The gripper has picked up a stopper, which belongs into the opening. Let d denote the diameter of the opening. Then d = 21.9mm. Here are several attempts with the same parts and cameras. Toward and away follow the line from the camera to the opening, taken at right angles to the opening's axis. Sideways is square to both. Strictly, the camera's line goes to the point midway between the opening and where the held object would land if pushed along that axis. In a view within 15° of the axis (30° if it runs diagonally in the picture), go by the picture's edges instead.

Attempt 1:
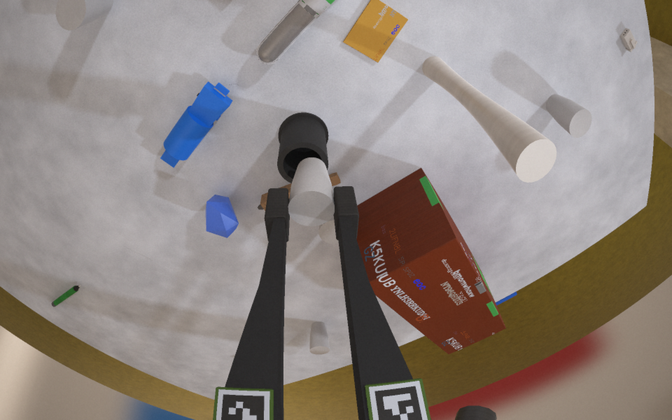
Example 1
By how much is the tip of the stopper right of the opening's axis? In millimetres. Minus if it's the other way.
+5

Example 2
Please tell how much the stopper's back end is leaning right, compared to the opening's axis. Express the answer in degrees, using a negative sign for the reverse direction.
-1

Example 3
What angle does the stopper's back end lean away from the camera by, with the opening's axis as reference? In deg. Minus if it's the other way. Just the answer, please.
+2

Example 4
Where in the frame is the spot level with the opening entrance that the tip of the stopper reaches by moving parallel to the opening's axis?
(311, 169)

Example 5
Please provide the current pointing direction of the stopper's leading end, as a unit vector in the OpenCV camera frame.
[-0.05, -0.66, 0.75]

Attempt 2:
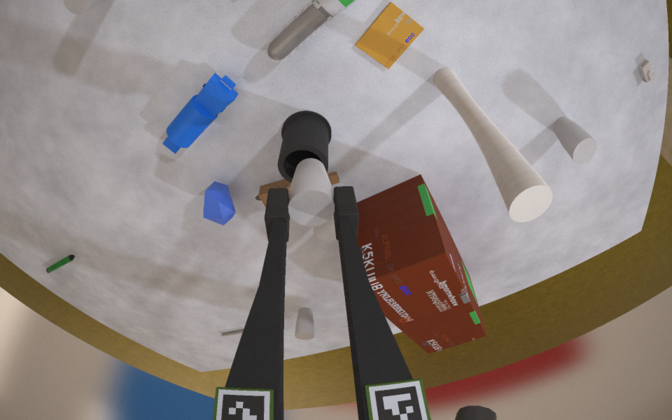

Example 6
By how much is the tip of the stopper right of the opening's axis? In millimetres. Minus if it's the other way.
+4

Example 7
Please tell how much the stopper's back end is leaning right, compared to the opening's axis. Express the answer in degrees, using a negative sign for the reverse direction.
+3

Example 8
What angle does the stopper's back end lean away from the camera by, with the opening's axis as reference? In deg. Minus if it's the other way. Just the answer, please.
-5

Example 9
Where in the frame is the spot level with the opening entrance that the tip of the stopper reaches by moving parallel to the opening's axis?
(310, 169)

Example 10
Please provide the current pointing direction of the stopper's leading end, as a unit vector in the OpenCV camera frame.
[-0.08, -0.64, 0.76]

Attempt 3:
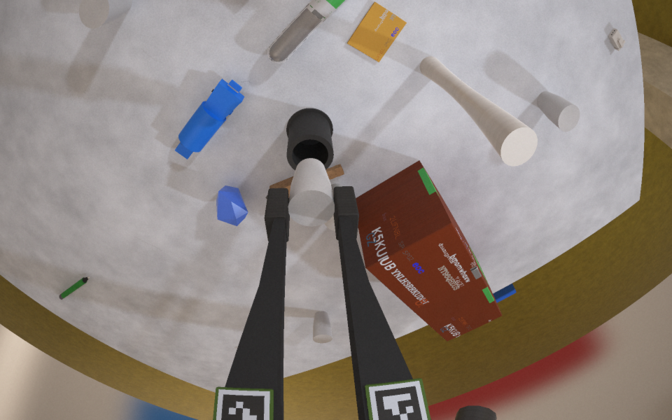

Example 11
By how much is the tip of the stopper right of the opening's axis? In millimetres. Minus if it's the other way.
0

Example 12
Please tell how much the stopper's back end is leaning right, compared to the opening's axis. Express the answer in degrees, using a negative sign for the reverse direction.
0

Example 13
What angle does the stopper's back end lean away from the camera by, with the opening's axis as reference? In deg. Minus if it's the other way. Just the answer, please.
0

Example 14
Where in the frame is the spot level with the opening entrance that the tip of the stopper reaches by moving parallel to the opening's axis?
(310, 155)

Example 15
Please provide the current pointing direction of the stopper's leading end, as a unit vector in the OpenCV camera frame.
[-0.08, -0.64, 0.76]

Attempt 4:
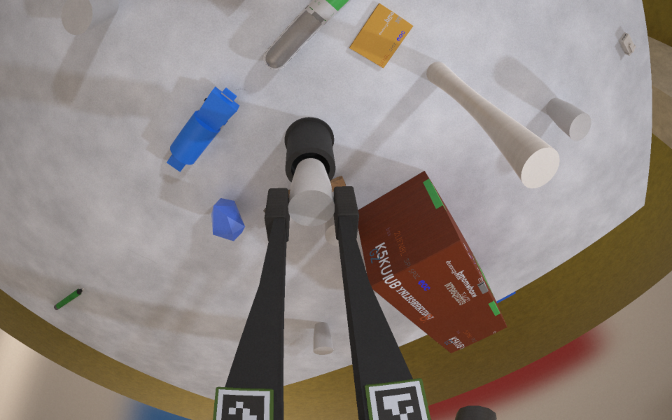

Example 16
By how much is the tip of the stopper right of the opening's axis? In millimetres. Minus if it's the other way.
0

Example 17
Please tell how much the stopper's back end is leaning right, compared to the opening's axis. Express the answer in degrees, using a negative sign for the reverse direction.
-1

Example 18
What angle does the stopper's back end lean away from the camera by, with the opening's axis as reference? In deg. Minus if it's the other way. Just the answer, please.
0

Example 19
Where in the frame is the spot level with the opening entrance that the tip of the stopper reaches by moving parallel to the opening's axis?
(310, 169)

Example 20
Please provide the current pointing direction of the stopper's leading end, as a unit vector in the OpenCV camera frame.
[-0.08, -0.64, 0.76]

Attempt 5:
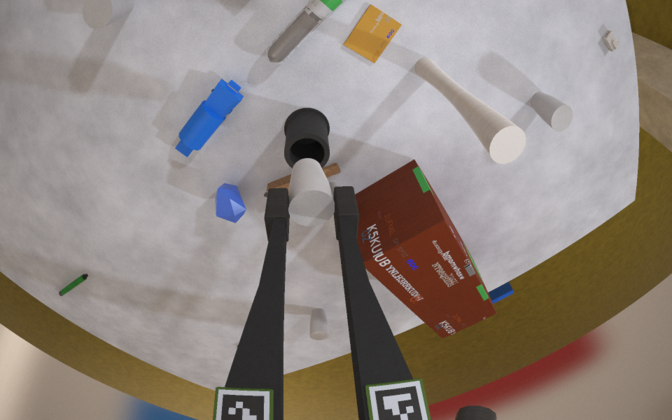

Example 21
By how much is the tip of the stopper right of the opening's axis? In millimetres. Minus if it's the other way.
0

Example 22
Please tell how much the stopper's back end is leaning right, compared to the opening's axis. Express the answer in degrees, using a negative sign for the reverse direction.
+4

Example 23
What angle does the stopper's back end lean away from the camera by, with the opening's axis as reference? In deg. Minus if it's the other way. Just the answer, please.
0

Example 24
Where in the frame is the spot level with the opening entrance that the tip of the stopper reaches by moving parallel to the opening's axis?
(306, 151)

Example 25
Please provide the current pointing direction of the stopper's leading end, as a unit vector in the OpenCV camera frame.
[-0.14, -0.64, 0.75]

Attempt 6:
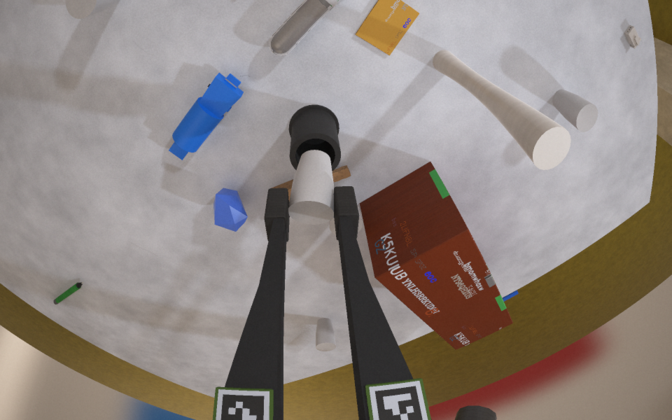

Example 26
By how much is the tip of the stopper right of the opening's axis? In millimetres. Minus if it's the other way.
0

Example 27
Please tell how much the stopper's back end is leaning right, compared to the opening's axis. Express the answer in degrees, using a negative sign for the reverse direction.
-6

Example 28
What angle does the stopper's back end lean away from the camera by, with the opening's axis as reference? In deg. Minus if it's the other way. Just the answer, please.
+19

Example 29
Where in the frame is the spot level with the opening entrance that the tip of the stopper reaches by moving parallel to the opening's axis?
(315, 156)

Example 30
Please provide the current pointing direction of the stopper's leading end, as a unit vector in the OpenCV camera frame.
[0.03, -0.86, 0.52]

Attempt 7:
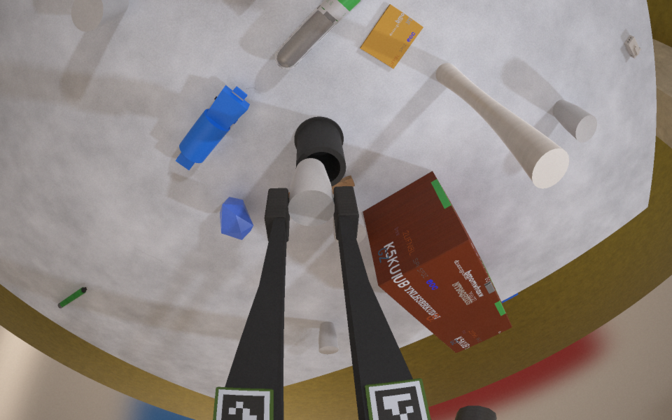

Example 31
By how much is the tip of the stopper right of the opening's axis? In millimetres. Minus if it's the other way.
-6

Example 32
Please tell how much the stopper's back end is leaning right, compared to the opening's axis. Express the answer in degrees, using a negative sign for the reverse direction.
0

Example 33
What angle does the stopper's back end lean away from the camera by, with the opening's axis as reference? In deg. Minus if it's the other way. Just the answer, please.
0

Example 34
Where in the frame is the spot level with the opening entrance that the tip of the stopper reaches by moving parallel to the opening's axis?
(310, 168)

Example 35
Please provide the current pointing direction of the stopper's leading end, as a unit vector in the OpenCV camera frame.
[-0.08, -0.64, 0.76]

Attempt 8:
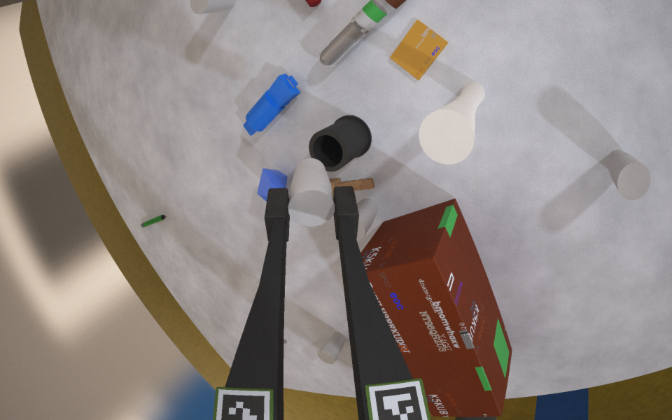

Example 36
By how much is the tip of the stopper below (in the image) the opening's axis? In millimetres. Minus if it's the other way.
+4

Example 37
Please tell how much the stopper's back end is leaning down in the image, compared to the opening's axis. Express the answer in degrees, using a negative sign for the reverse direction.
+27

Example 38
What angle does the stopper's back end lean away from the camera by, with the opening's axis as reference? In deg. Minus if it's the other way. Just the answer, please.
-20

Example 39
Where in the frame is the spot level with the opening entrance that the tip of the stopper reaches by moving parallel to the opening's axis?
(336, 153)

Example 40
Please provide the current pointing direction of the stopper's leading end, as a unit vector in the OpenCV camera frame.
[-0.08, -0.64, 0.76]
